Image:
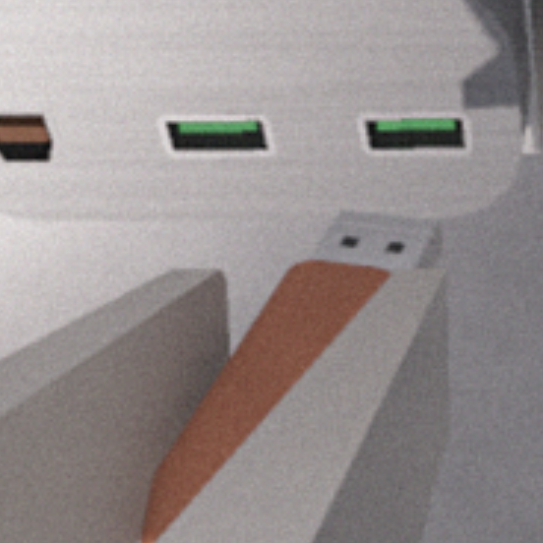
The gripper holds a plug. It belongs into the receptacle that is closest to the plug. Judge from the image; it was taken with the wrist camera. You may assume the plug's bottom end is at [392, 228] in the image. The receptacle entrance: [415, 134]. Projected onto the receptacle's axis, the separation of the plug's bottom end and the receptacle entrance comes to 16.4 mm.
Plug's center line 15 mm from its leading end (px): [342, 316]
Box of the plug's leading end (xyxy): [341, 207, 444, 250]
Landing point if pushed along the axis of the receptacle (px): [414, 144]

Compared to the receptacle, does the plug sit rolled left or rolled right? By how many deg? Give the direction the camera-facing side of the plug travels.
Right, 1 degree

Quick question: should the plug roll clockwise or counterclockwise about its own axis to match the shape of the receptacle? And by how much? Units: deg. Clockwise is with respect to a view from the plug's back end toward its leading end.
Counterclockwise, 1 degree

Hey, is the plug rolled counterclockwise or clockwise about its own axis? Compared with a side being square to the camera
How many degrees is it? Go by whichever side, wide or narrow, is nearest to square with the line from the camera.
Counterclockwise, 29 degrees

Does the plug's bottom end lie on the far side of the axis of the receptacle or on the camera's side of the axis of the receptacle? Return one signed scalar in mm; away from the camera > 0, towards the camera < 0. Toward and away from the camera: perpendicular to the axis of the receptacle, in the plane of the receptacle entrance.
1.6

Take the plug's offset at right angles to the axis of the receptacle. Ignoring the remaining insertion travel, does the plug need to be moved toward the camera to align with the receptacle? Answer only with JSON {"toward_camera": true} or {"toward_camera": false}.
{"toward_camera": true}

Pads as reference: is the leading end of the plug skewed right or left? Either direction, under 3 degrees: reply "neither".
Right

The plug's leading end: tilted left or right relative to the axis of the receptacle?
Right

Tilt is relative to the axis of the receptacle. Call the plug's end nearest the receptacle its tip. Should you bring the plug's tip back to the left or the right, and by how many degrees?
The left, 10°
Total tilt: 11 degrees
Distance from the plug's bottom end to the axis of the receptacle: 1.7 mm
